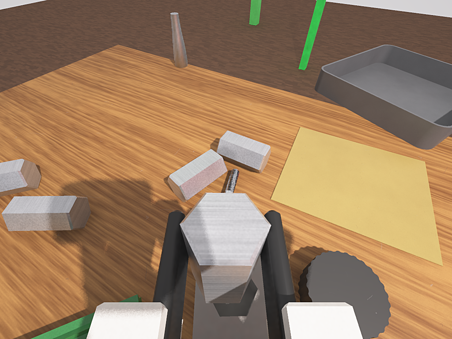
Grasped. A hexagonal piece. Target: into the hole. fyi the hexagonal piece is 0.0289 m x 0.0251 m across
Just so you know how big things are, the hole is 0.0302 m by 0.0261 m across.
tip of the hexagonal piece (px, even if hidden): [222, 273]
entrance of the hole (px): [232, 289]
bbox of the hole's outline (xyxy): [208, 266, 256, 316]
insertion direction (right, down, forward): [-0.01, 0.65, 0.76]

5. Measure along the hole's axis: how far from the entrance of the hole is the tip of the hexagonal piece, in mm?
Unclear from nearly end-on: about 21 to 37 mm. A side view would help.
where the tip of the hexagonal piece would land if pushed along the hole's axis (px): [222, 289]
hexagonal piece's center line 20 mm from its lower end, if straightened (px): [222, 259]

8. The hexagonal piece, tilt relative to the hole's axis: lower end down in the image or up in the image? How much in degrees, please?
3° down

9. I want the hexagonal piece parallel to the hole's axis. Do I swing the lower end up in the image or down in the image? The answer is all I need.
up

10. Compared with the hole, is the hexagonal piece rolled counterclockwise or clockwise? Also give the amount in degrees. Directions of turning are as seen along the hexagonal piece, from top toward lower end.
1° clockwise
